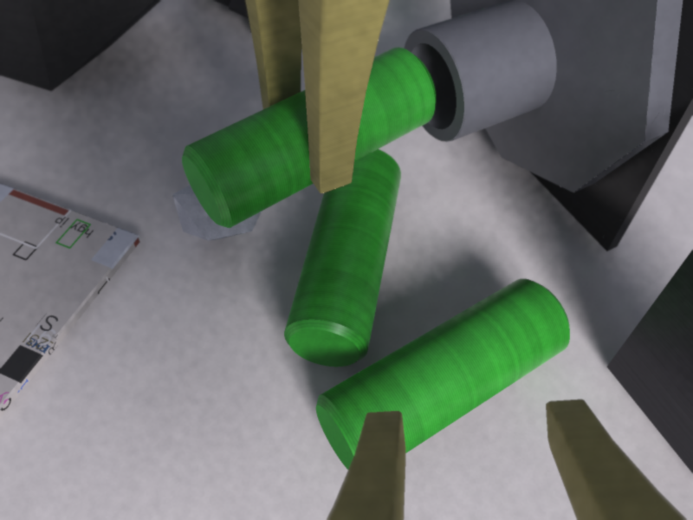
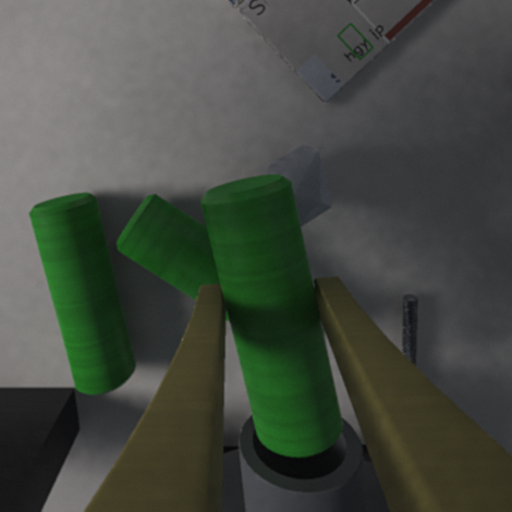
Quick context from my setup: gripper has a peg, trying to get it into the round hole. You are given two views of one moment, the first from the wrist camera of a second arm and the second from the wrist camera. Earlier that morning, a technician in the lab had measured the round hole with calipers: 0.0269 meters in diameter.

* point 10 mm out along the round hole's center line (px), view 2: (295, 410)

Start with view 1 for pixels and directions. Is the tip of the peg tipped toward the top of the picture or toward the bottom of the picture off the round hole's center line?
up

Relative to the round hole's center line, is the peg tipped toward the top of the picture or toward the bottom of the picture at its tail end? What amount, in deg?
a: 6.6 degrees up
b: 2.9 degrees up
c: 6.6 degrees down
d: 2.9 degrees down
c
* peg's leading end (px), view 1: (413, 84)

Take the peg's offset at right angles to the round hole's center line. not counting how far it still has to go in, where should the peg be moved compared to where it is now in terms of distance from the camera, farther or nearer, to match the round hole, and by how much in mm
farther, 2 mm

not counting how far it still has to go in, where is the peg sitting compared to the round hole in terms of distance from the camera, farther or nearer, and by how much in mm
nearer, 2 mm
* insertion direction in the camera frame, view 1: [0.88, -0.37, 0.30]
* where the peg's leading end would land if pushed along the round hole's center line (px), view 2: (301, 449)
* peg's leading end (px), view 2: (299, 429)
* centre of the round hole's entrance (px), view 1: (431, 87)
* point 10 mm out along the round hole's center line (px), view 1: (403, 96)
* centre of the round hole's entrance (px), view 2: (298, 440)
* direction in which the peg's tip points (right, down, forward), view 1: [0.81, -0.48, 0.33]
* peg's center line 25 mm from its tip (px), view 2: (281, 348)
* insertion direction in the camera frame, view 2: [0.12, 0.98, 0.18]

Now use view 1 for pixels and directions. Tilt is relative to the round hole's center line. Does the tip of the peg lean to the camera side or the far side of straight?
It leans to the far side, by 3.9°.

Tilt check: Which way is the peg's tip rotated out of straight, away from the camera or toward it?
The tip is rotated 3.9° away from the camera.
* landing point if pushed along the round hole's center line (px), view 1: (431, 77)
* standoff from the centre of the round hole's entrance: 7 mm
